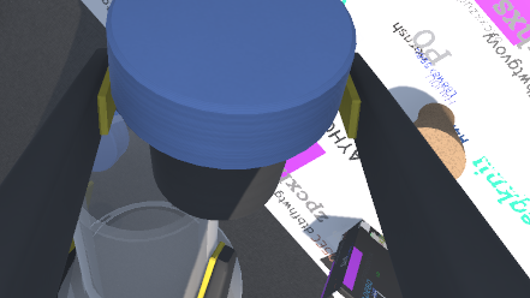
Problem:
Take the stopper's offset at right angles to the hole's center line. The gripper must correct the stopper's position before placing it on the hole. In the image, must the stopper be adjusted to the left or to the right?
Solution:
To the left
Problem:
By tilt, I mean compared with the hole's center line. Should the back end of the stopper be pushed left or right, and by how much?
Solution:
Left, 2°
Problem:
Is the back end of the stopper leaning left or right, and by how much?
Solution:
Right, 2°
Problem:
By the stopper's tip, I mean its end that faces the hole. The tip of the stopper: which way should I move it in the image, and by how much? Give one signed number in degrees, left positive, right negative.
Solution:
-2°
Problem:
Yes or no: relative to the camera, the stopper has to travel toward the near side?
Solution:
No
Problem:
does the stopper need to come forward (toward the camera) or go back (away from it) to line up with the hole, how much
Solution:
back, 5.2 mm
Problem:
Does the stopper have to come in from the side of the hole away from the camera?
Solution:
No
